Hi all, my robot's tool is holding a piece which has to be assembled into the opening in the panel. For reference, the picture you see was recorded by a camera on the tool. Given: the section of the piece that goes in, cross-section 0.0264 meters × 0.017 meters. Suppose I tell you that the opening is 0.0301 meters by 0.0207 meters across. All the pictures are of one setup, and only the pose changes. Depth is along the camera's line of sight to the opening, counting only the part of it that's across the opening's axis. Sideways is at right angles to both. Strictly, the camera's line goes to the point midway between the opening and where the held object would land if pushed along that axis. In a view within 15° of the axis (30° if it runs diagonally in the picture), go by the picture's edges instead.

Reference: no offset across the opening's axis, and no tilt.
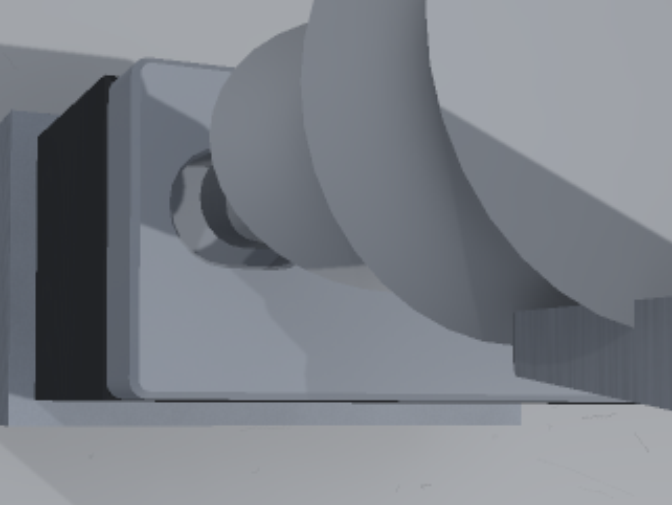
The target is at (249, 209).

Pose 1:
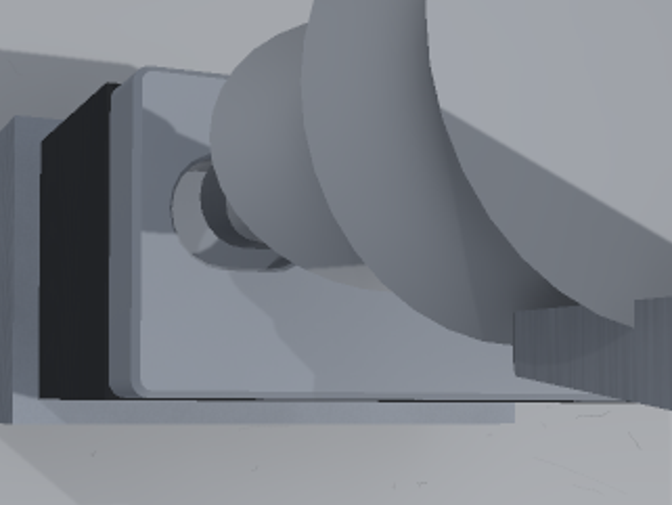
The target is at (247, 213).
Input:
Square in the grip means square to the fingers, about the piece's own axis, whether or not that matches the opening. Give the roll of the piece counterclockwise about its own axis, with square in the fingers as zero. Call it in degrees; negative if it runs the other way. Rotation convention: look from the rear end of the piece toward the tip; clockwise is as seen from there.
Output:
0
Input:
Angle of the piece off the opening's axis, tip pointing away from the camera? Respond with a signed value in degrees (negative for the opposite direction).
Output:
0
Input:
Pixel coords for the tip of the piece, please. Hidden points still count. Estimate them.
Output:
(265, 203)
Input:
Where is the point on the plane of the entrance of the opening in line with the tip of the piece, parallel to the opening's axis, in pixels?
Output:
(237, 213)
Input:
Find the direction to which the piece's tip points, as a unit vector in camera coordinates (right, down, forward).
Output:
[-0.33, 0.03, 0.94]
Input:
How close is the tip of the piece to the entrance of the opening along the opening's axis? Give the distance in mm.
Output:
11.9 mm

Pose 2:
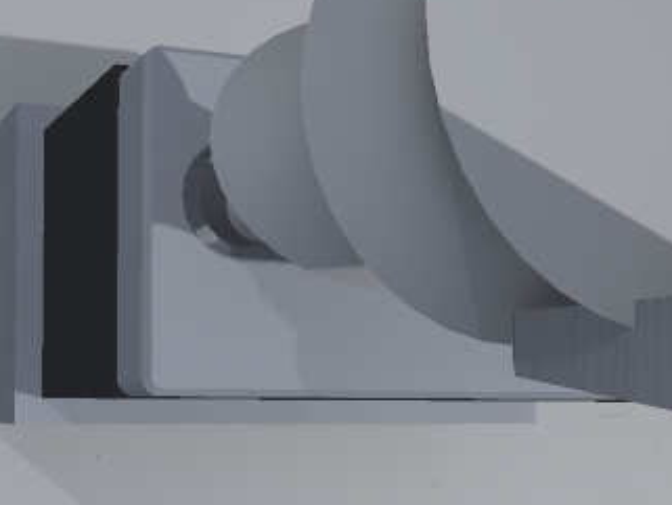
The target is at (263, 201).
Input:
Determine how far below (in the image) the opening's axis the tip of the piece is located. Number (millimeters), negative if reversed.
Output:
0.4
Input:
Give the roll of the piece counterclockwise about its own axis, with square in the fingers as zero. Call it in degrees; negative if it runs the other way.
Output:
0
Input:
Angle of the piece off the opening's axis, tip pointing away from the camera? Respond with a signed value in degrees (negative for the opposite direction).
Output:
0
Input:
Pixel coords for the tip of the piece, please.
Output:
(265, 202)
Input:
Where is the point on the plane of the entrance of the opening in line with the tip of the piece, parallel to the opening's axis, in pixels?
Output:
(262, 204)
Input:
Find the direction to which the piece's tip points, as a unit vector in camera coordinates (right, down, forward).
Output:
[-0.33, 0.03, 0.94]
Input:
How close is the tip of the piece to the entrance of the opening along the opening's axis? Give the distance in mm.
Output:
1.2 mm

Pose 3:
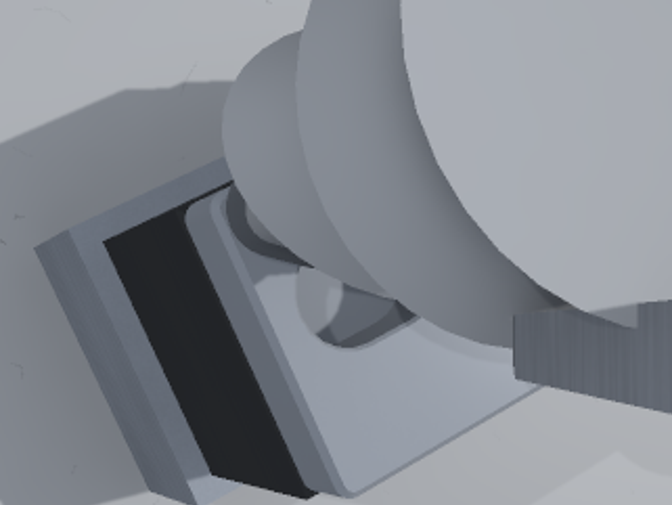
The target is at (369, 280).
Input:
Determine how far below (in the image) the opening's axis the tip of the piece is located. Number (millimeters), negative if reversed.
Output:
-14.4
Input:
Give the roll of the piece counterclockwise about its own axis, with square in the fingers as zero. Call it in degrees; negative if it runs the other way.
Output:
-12
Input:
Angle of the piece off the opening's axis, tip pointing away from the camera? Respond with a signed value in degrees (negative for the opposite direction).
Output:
1
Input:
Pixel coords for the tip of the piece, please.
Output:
(292, 217)
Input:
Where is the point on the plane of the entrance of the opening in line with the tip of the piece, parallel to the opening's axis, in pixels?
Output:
(290, 217)
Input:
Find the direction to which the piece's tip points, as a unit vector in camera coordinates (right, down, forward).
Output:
[-0.26, 0.06, 0.96]
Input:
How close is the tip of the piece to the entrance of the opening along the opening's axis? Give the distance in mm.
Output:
0.8 mm

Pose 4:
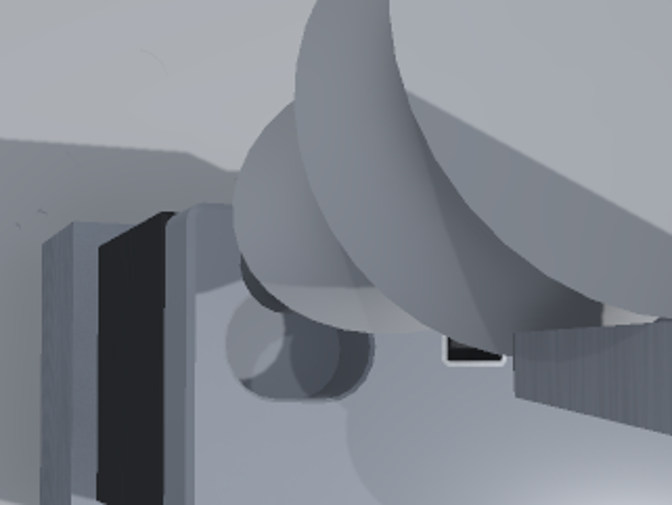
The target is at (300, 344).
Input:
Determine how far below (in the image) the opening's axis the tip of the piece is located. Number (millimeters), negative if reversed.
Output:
-15.1
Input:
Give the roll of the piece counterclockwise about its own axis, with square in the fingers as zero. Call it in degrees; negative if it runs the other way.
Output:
20
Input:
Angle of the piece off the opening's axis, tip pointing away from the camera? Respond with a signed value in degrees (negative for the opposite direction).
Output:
1
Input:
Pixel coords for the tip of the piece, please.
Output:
(305, 260)
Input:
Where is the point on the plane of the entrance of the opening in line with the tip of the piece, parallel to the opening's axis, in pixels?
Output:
(279, 268)
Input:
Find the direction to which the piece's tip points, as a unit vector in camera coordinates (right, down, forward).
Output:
[-0.23, 0.15, 0.96]
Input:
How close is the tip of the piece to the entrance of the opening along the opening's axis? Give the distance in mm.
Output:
12.0 mm

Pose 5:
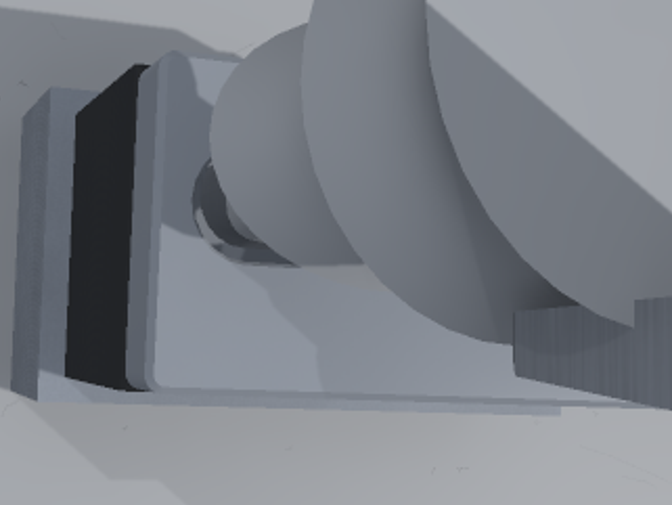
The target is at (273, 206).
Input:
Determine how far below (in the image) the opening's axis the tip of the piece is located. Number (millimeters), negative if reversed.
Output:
-0.9
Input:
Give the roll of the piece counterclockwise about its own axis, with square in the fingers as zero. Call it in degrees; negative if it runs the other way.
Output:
0
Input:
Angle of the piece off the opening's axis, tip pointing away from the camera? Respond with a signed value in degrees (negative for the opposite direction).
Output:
-5
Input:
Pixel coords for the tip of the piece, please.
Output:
(265, 203)
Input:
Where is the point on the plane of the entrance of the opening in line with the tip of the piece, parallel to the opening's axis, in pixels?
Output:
(256, 205)
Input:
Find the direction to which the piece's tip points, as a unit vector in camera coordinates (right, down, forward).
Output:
[-0.33, 0.03, 0.94]
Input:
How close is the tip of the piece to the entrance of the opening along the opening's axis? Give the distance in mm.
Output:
4.3 mm

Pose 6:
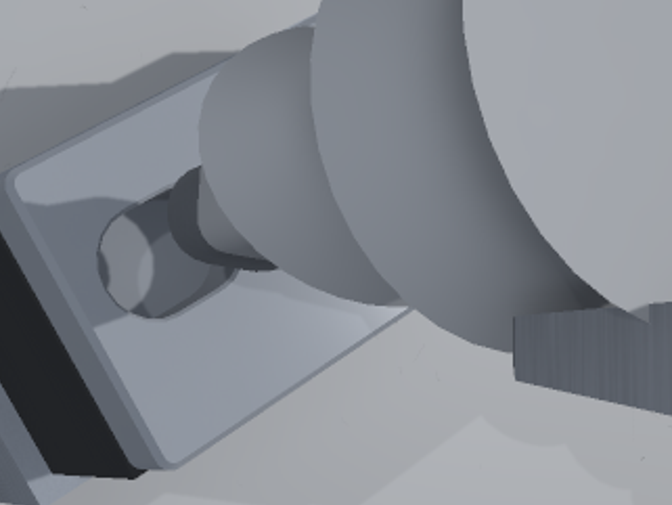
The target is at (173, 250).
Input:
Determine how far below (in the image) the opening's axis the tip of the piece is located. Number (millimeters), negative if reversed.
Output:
-0.7
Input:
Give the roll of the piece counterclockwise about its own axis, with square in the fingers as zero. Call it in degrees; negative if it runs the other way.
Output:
-5
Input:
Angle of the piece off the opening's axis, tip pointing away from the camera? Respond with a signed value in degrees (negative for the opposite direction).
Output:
-2
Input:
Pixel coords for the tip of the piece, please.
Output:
(230, 221)
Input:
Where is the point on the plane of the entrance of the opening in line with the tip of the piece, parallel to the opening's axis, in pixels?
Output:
(200, 234)
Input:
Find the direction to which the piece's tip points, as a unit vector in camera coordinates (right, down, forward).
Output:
[-0.42, 0.07, 0.90]
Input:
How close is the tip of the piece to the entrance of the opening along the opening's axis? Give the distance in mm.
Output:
12.6 mm

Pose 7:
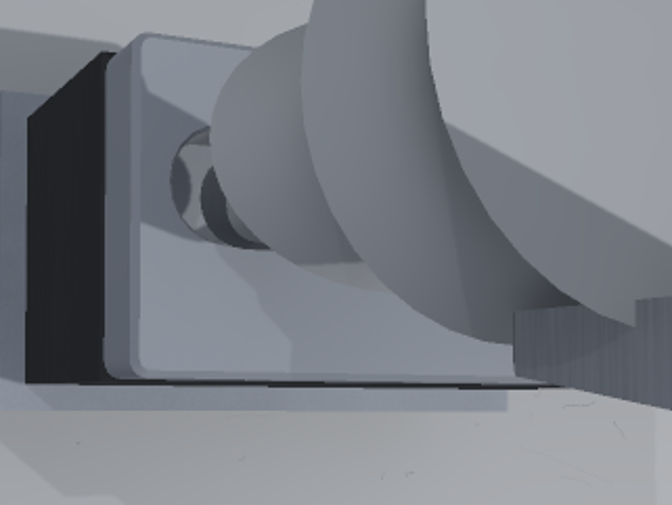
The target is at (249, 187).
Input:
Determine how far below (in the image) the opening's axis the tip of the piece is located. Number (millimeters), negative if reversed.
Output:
3.9
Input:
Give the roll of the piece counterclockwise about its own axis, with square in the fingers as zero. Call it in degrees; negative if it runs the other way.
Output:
0
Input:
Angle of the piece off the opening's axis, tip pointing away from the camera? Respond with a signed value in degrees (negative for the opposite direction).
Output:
2
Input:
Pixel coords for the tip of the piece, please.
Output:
(265, 204)
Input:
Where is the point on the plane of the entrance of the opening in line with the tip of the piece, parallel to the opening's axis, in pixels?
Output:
(252, 208)
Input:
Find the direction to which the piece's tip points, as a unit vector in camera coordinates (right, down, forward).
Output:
[-0.33, 0.03, 0.94]
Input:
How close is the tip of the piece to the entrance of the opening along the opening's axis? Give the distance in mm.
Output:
5.0 mm
